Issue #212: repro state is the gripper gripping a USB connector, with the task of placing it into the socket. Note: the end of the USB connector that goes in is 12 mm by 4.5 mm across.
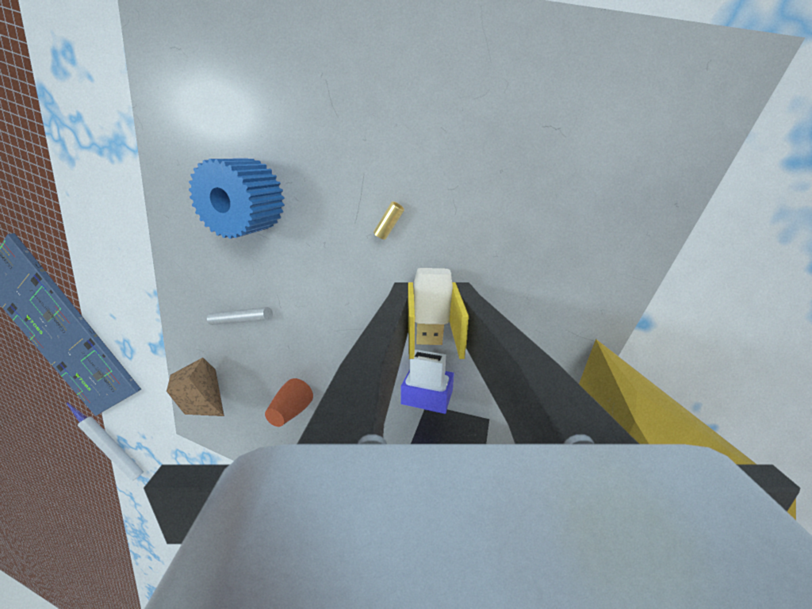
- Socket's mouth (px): (428, 356)
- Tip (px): (429, 342)
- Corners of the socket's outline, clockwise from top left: (416, 351), (442, 355), (440, 361), (414, 356)
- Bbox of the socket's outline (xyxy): [414, 351, 442, 361]
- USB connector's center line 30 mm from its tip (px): (433, 282)
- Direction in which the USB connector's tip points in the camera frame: [-0.03, 0.91, 0.41]
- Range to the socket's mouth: 16.6 cm
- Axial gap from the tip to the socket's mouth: 7.0 mm
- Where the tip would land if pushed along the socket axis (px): (428, 355)
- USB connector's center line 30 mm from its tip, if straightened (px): (431, 281)
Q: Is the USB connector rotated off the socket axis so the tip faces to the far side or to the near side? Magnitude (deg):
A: Far side, 1 degree
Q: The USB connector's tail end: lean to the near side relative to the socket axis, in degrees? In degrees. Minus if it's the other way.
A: 1
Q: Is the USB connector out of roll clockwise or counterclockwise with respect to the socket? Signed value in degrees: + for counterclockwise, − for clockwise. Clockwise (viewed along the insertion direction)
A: 18
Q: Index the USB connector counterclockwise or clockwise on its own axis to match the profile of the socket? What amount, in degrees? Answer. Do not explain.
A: Clockwise, 18 degrees
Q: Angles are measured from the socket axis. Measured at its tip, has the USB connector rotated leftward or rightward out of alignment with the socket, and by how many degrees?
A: Leftward, 2°
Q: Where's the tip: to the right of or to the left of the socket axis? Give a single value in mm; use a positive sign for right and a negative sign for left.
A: 0.2
